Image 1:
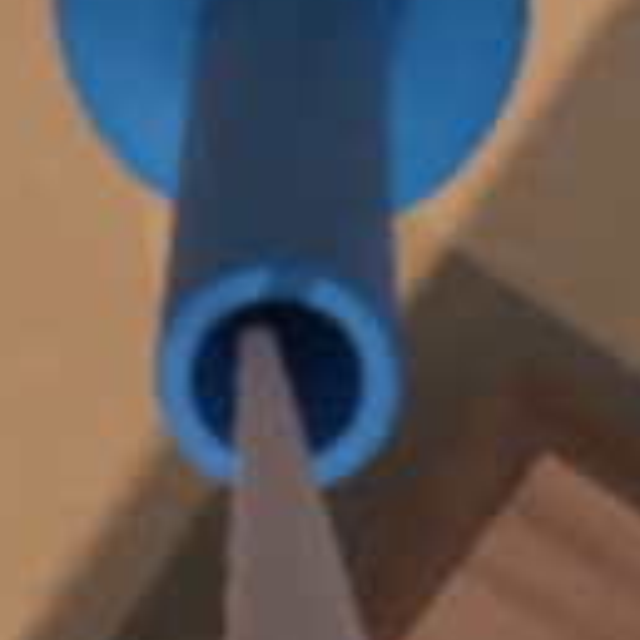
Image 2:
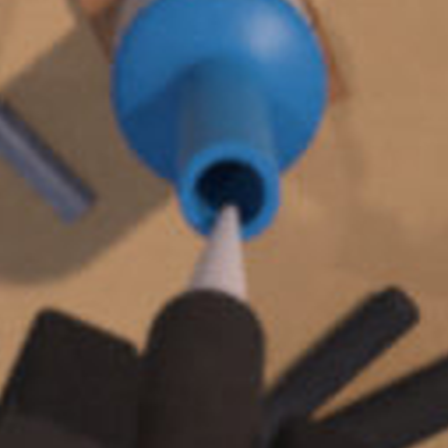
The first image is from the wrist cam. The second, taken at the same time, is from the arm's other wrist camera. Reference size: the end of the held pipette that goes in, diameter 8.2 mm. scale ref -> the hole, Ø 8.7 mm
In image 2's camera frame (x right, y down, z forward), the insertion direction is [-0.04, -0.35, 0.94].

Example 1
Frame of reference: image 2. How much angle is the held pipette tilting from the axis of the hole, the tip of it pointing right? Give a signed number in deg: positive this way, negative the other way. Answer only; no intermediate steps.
4

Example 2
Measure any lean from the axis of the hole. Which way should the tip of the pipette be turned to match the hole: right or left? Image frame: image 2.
Left

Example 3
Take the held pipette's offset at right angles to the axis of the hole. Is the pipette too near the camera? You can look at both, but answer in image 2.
No

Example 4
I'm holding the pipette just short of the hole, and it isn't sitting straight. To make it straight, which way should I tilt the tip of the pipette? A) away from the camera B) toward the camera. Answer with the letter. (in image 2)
B

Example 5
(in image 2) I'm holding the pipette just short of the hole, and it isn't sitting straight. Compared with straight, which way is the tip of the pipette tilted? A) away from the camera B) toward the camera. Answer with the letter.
A
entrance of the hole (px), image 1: (276, 382)
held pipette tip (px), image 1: (257, 344)
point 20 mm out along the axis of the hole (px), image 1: (269, 573)
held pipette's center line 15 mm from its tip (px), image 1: (274, 480)
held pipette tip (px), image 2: (229, 213)
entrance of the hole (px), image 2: (229, 194)
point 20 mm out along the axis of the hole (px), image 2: (234, 242)
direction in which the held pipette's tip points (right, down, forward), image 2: [0.03, -0.32, 0.95]
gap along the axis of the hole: 0.2 mm
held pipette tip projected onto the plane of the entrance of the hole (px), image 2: (229, 213)
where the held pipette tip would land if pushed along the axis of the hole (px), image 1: (257, 343)

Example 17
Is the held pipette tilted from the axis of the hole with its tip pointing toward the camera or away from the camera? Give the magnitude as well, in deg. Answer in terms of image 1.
0°
